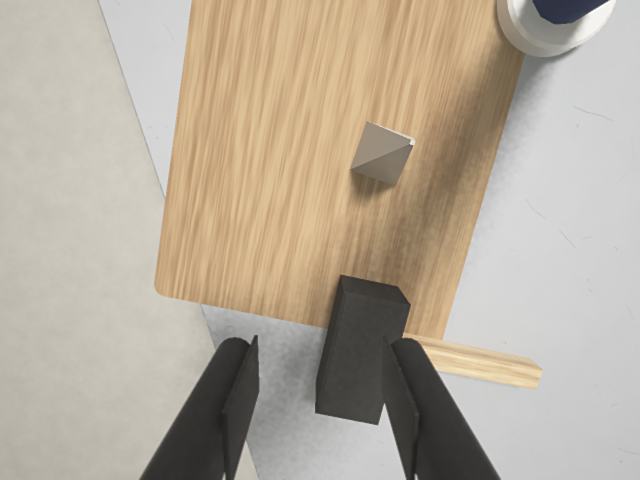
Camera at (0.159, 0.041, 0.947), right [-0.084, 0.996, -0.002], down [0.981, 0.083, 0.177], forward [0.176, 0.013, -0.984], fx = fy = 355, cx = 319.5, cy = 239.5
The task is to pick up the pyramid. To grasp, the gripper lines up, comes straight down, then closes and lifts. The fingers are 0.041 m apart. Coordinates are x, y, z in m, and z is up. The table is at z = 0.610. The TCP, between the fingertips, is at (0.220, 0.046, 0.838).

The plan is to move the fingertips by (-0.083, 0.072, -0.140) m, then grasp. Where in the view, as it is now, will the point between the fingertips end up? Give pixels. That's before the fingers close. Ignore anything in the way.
(436, 154)

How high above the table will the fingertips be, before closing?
0.088 m

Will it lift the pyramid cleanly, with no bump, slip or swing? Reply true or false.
false

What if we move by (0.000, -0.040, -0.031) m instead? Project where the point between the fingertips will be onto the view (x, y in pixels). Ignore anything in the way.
(224, 317)

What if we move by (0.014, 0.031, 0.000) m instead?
(408, 407)

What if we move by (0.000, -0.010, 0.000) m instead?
(291, 360)

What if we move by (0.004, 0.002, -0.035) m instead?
(323, 330)

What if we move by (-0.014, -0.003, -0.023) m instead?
(315, 300)

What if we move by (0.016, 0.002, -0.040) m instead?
(322, 349)

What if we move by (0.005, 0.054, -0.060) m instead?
(426, 319)
